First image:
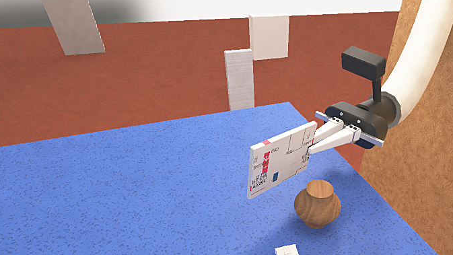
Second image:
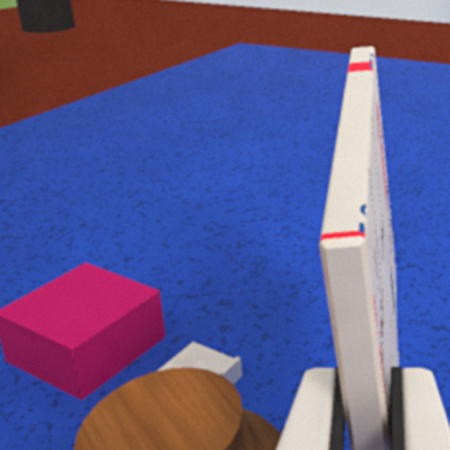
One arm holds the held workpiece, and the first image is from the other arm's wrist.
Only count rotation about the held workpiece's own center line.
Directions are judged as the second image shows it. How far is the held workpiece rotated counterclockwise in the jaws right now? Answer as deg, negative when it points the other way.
7
